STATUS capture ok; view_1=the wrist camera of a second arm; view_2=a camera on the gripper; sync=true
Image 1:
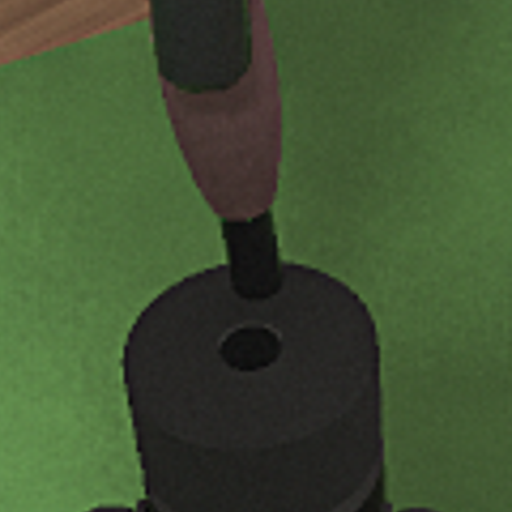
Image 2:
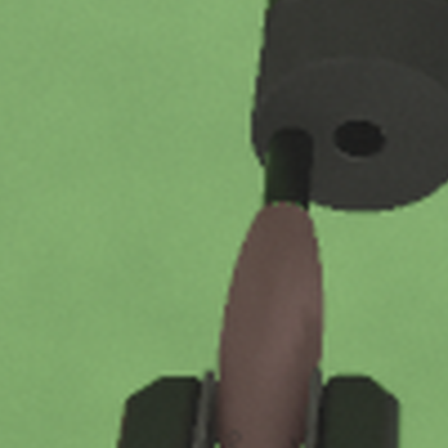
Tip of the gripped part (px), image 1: [258, 283]
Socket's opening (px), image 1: [250, 346]
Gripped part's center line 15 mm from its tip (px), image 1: [226, 116]
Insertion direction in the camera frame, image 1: [0.00, 0.76, 0.66]
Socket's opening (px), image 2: [358, 140]
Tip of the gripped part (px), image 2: [291, 141]
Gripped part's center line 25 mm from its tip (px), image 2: [264, 412]
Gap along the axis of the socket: 0.7 mm
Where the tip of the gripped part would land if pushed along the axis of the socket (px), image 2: [292, 135]
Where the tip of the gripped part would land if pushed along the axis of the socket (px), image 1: [259, 290]
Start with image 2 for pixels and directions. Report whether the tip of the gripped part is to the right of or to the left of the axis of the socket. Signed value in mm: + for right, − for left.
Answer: -5.1
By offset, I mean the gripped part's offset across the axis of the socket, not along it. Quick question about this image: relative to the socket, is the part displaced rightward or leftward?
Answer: It's displaced leftward.
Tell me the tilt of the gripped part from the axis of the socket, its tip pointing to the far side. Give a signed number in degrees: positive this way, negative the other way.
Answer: -3.1
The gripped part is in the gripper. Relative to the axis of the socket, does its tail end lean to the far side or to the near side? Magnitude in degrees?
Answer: Far side, 3.1°
